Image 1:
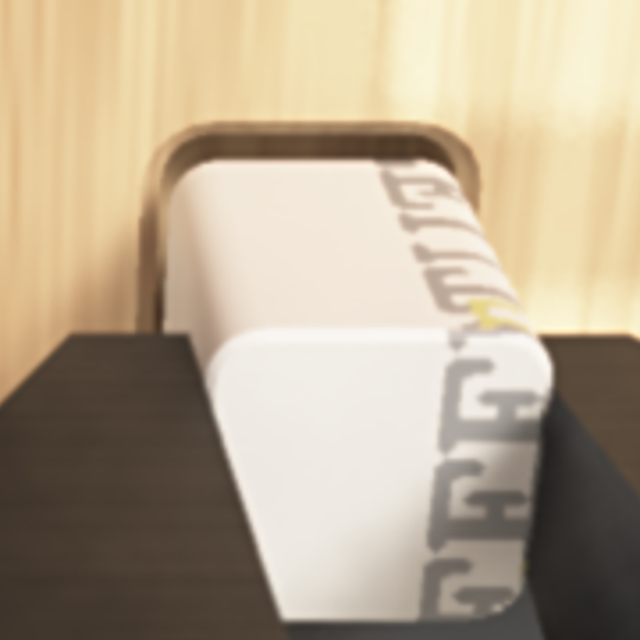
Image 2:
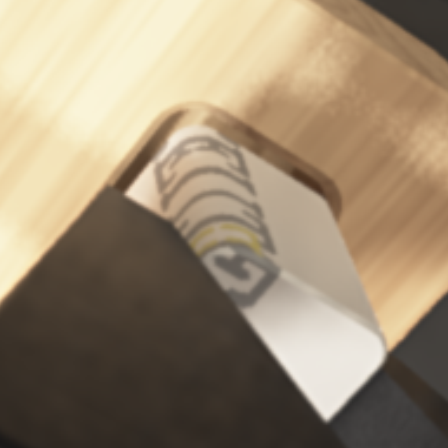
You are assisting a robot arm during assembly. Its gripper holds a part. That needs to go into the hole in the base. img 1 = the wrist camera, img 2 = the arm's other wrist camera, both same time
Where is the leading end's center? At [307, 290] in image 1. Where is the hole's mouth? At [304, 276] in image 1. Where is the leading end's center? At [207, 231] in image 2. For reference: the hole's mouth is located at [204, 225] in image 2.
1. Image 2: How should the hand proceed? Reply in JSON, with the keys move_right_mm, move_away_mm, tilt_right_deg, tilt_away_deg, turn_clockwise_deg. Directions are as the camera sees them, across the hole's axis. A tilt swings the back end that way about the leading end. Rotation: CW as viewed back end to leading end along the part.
{"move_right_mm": -0.1, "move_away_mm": 0.1, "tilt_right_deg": 0, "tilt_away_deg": 0, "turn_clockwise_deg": 0}
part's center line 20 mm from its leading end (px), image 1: [360, 450]
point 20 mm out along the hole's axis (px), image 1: [355, 432]
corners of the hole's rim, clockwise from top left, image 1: [163, 141], [465, 141], [437, 404], [152, 404]
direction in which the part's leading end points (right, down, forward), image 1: [0.00, -0.41, 0.91]
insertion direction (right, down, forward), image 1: [0.00, -0.41, 0.91]
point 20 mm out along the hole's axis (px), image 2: [233, 338]
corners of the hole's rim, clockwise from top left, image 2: [184, 101], [342, 200], [221, 338], [68, 248]
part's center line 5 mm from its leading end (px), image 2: [214, 257]
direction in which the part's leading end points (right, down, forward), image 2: [0.02, -0.46, 0.89]
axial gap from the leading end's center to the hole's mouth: 1.6 mm
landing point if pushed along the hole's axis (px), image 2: [205, 223]
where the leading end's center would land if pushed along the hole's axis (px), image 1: [304, 278]
